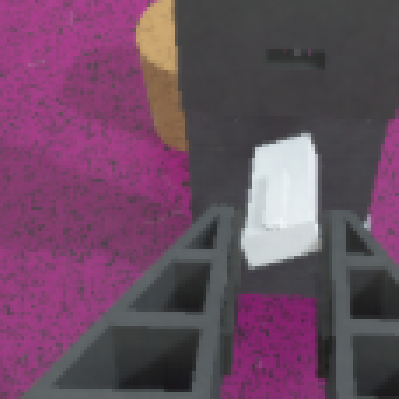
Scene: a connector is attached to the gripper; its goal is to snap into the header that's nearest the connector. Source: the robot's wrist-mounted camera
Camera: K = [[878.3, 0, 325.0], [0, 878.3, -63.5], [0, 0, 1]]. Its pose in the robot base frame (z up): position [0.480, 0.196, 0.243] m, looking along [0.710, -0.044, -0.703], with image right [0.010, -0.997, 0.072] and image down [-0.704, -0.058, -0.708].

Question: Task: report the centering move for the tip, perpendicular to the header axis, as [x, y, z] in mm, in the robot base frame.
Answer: [0.0, -0.9, 8.9]

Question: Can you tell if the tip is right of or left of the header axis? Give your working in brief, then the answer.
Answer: Tip at [286, 151], header at [297, 59]
Gap along the axis ≈ 11.9 mm
Pushed straight in, it lands at [289, 90]
Its miss has a component of 6.5 px left
Scale that way ≈ 5.95 px/mm
Offset = 6.5 / 5.95 = 1.1 mm
=> left

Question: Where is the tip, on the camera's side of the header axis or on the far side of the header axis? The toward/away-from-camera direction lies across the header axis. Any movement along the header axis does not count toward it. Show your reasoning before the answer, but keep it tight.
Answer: Tip at [286, 151], header at [297, 59]
Gap along the axis ≈ 11.9 mm
Pushed straight in, it lands at [289, 90]
Its miss has a component of 31.5 px away from the camera
Scale that way ≈ 3.56 px/mm
Offset = 31.5 / 3.56 = 8.8 mm
=> far side

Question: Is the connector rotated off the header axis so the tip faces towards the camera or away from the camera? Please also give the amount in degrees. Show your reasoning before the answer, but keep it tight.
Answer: If it were straight, the connector would be seen about 59° from end-on
It's seen about 33° from end-on
Its rear end leans 59 - 33 = 26° towards the camera, so its tip points away from the camera
=> away, 26 degrees

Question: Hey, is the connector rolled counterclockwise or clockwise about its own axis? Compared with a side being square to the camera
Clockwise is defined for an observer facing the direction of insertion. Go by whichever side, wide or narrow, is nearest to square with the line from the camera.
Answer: counterclockwise

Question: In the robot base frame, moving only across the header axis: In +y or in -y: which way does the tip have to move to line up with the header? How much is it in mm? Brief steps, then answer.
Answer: Move right ≈ 1.1 mm, along [0.00, -1.00, 0.02]
Move away from the camera ≈ -8.9 mm, along [0.00, -0.02, -1.00]
y: 1.1 × -1.0 + -8.9 × -0.02 = -0.9 mm
=> -y, 0.9 mm

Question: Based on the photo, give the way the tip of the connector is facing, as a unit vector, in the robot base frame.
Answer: [0.90, -0.01, -0.43]

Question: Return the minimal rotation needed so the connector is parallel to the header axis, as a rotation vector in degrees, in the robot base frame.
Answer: [0, -26, 1]

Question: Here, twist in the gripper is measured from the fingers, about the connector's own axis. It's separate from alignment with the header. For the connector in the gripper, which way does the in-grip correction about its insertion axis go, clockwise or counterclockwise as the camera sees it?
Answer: clockwise

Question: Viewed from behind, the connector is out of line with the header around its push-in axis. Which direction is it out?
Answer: Counterclockwise
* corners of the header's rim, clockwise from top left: [268, 48], [327, 51], [325, 70], [267, 67]
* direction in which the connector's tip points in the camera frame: [-0.01, -0.33, 0.94]
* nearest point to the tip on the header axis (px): [294, 121]
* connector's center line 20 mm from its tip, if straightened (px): [280, 271]
